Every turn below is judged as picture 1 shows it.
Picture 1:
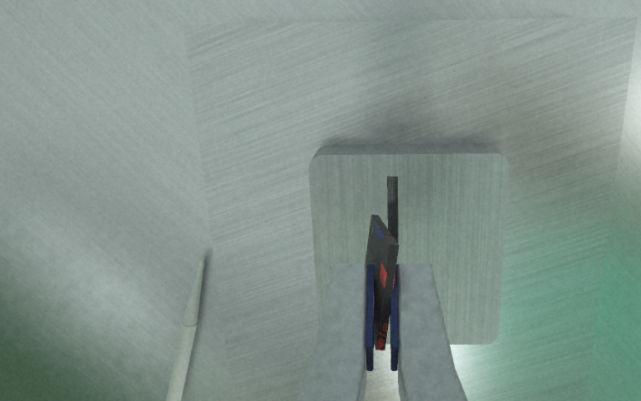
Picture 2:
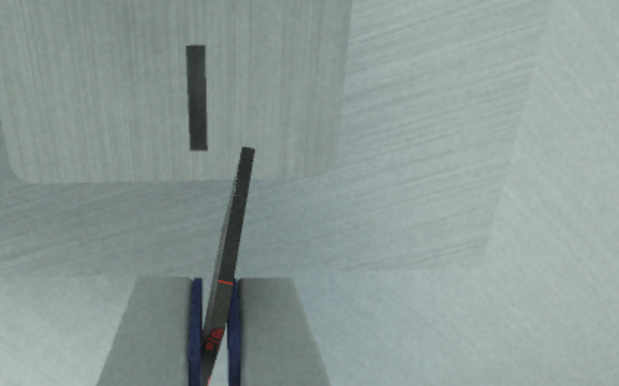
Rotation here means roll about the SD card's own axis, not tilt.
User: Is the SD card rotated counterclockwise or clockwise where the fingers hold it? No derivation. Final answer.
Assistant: clockwise

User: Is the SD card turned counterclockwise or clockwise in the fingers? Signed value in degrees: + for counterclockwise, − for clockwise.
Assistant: -7
